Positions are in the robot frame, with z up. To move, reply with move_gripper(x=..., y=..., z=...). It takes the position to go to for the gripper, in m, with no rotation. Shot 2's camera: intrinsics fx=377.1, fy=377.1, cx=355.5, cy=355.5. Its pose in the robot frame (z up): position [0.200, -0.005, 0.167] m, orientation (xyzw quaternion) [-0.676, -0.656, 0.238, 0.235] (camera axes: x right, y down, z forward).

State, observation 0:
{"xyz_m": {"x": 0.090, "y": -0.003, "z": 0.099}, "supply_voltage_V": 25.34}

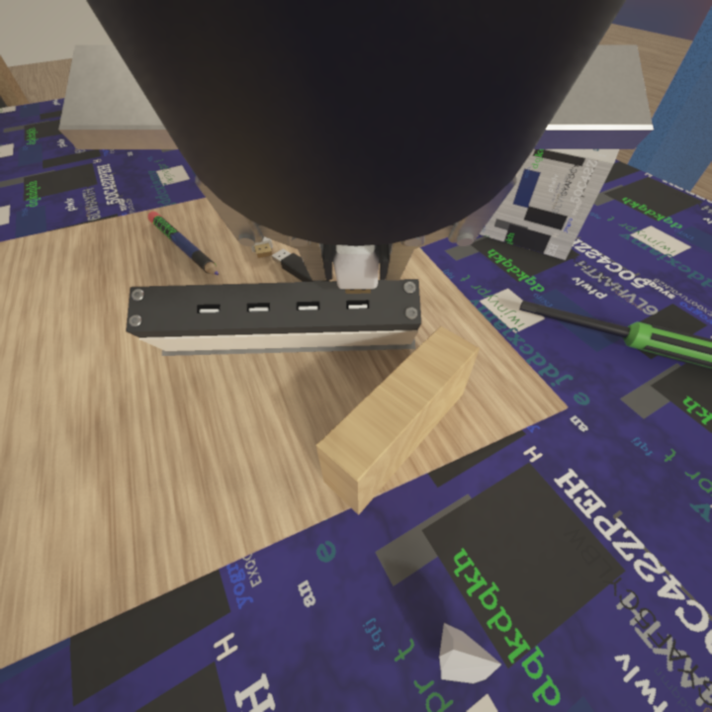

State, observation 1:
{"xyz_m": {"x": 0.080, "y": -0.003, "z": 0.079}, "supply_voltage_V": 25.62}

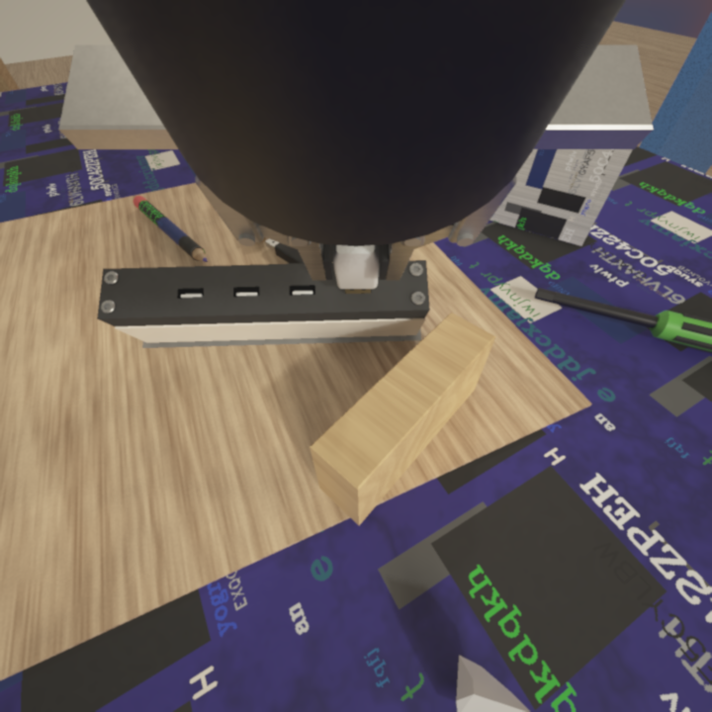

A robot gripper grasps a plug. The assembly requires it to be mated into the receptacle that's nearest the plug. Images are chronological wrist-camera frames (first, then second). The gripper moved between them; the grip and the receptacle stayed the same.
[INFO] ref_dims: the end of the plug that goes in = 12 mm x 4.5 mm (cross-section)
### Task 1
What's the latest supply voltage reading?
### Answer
25.62 V
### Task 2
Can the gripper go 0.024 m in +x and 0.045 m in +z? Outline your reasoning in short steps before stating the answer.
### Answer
Now at {"x": 0.080, "y": -0.003, "z": 0.079}
Move by {"x": 0.024, "y": 0.000, "z": 0.045}
x: 0.080 + 0.024 = 0.104
y: -0.003 + 0.000 = -0.003
z: 0.079 + 0.045 = 0.124
Final answer: move_gripper(x=0.104, y=-0.003, z=0.124)
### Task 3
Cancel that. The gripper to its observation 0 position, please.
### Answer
move_gripper(x=0.090, y=-0.003, z=0.099)
